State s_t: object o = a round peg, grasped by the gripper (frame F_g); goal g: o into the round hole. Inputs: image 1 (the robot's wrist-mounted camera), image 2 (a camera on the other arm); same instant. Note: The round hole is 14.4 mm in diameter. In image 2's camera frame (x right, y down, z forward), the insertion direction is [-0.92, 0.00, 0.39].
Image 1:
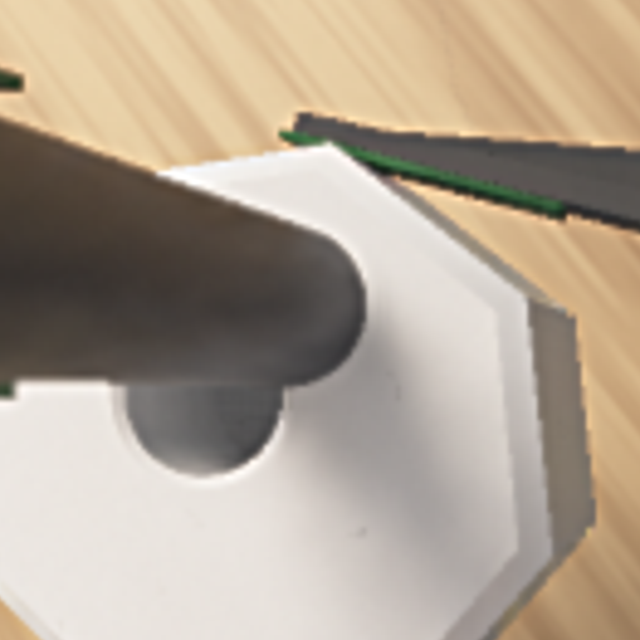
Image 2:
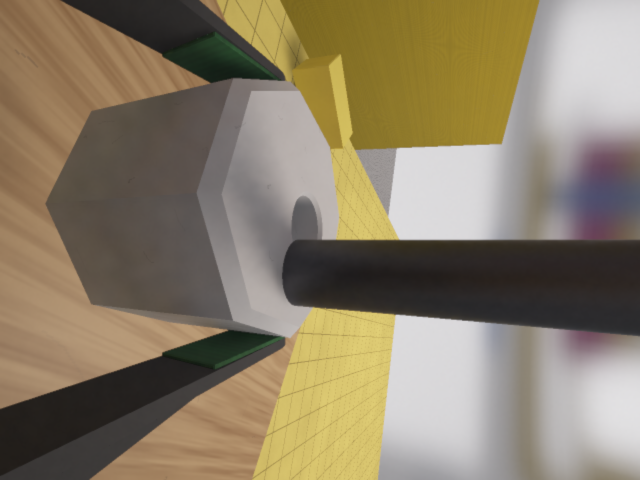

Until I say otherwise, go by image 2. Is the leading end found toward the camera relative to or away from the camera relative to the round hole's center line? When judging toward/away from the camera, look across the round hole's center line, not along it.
Toward

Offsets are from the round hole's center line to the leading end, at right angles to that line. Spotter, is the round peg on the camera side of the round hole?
Yes
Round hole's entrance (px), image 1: (198, 393)
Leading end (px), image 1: (287, 306)
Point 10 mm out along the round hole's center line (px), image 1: (156, 393)
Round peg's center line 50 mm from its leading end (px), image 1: (26, 258)
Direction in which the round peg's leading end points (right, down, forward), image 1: [0.37, 0.03, 0.93]
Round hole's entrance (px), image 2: (308, 228)
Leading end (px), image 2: (298, 272)
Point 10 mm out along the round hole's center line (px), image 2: (352, 227)
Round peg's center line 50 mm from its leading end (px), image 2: (604, 285)
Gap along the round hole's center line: 0.2 mm
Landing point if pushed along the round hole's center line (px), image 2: (297, 272)
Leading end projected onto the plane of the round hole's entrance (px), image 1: (287, 306)

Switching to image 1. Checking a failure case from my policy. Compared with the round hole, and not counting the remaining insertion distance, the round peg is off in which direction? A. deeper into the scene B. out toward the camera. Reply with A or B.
B

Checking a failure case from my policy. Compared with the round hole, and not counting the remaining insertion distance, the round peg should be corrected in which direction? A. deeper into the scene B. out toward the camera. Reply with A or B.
A
